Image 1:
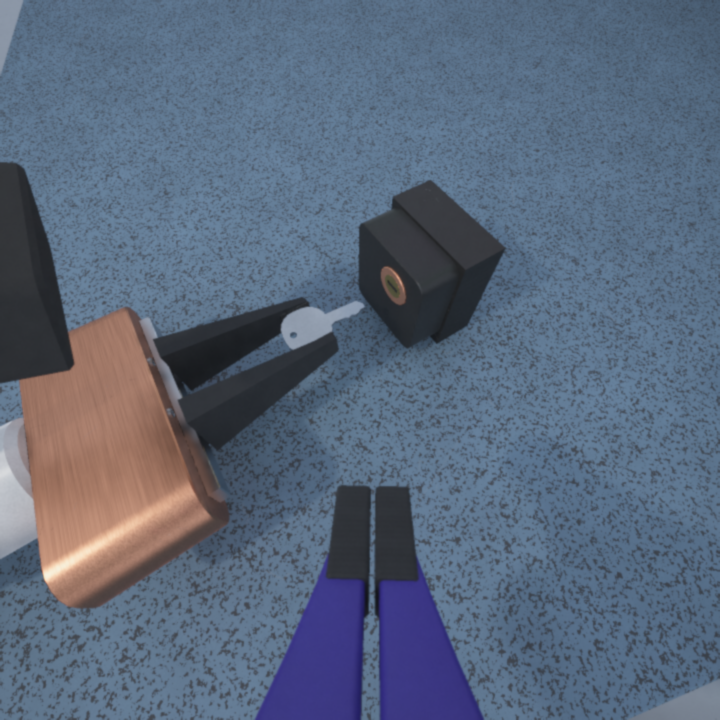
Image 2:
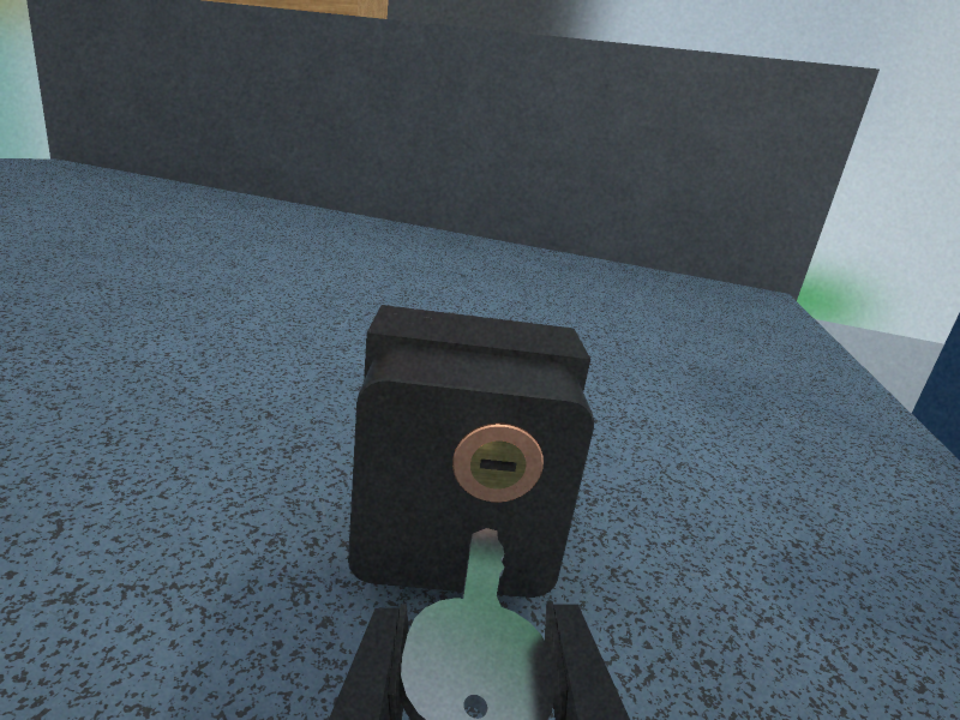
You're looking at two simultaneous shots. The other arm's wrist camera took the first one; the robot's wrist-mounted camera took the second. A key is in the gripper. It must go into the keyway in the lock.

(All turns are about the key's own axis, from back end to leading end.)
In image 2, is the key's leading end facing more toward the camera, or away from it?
Away

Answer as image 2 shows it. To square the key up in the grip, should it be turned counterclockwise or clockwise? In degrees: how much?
13° counterclockwise
